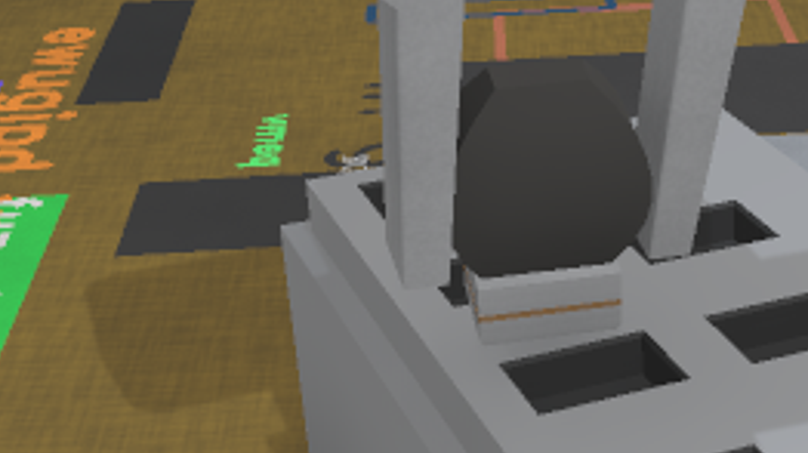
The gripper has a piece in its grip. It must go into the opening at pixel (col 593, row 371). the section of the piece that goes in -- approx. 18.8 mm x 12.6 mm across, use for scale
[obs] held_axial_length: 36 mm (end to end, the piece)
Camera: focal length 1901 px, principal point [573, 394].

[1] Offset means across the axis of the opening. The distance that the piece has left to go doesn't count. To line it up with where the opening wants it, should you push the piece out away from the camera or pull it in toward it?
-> Pull in
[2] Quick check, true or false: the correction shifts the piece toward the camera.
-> True
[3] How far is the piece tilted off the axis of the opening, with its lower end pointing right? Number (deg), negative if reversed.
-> -2
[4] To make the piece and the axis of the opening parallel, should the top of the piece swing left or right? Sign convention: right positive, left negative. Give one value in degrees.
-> -2
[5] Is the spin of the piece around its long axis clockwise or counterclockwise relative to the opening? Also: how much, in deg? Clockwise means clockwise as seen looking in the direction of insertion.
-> 11° clockwise
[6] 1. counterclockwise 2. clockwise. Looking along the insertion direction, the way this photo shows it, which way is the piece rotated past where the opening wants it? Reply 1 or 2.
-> 2
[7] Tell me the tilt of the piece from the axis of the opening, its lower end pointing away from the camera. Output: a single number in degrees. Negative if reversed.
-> 10
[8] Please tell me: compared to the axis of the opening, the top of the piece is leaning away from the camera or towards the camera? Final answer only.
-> Towards
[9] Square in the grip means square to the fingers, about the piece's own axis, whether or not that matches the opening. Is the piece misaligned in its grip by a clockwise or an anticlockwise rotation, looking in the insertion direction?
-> Clockwise
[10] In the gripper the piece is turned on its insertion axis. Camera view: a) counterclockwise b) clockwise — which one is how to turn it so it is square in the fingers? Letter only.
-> a
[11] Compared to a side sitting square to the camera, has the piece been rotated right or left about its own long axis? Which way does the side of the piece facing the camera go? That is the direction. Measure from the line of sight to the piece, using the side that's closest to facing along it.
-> Right
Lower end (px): [541, 310]
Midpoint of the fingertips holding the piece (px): [539, 247]
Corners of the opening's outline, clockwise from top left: [504, 364], [641, 333], [684, 377], [541, 412]
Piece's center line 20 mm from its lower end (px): [539, 186]
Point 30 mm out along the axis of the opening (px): [584, 160]
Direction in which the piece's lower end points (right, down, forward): [0.00, 0.77, 0.64]
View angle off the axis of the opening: 61°
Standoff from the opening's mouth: 4.9 mm
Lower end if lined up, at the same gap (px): [592, 338]
